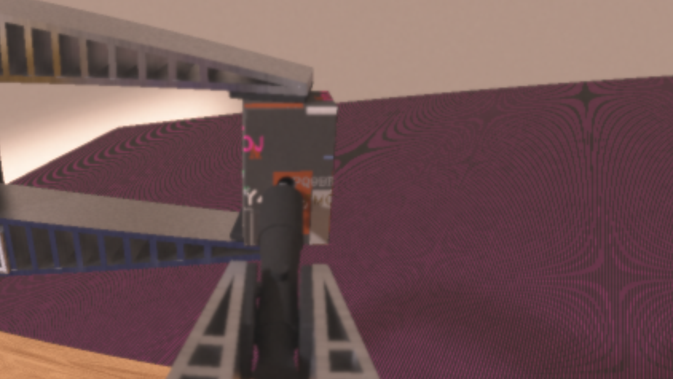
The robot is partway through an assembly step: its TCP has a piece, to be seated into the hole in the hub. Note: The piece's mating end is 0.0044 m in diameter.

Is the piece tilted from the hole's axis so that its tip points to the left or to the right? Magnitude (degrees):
8.8 degrees right

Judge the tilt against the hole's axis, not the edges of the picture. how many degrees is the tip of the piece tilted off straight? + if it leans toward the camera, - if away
+10.1°

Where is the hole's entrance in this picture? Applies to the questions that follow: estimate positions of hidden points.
[286, 184]

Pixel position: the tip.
[283, 189]

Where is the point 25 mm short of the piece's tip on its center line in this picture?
[280, 251]

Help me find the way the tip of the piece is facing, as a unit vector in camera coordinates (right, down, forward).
[0.02, -0.58, 0.81]

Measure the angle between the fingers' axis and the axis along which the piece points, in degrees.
10.2

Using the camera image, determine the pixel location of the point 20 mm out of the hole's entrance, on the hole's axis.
[294, 219]

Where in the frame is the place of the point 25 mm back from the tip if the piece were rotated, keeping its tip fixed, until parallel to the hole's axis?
[292, 235]

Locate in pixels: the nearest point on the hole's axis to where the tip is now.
[286, 187]

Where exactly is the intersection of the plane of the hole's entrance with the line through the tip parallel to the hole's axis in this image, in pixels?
[282, 186]

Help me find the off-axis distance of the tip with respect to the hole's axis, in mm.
1.2
